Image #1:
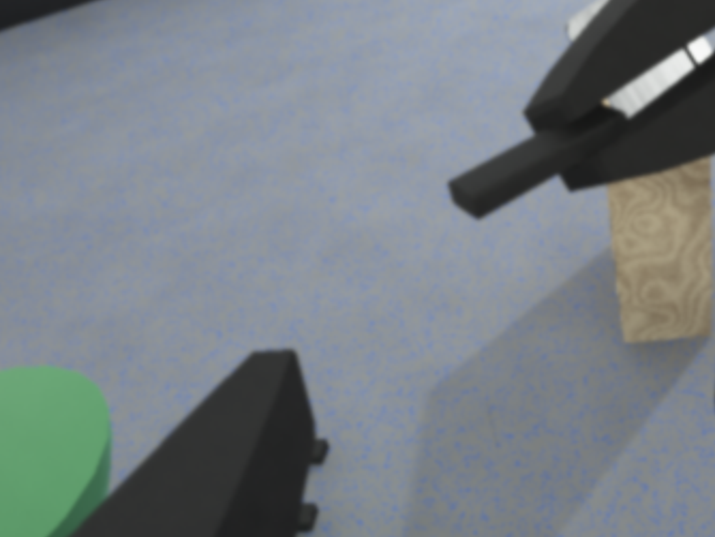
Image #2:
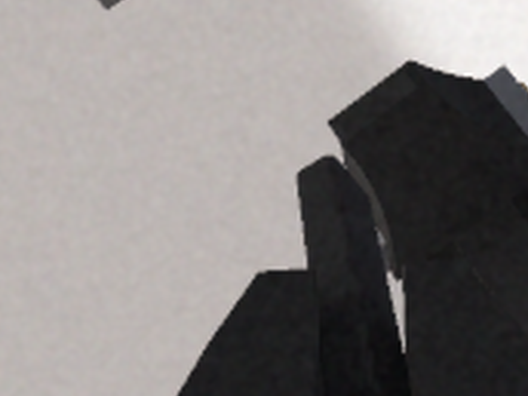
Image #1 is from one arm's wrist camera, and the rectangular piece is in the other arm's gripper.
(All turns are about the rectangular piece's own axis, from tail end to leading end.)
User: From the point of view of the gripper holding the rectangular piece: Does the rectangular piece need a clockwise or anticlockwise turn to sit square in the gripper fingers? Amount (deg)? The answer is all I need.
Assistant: 29° clockwise
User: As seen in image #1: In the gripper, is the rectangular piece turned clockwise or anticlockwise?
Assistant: Clockwise
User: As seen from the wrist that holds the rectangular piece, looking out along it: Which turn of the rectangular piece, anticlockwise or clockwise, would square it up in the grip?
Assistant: Clockwise
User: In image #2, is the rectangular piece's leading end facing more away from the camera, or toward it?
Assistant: Away
